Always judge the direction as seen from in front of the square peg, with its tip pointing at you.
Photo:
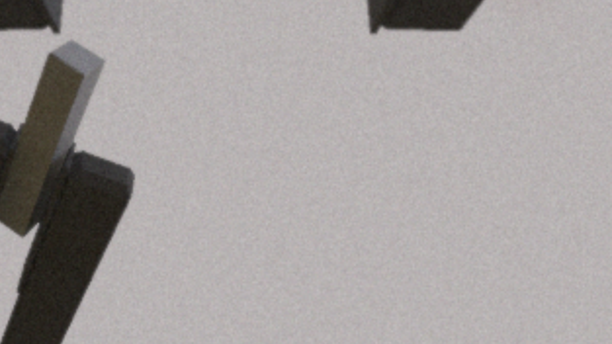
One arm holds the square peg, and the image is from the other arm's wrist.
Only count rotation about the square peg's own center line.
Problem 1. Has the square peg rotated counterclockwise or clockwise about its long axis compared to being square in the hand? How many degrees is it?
Clockwise, 22 deg
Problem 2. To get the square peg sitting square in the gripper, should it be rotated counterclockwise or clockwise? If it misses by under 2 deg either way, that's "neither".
Counterclockwise
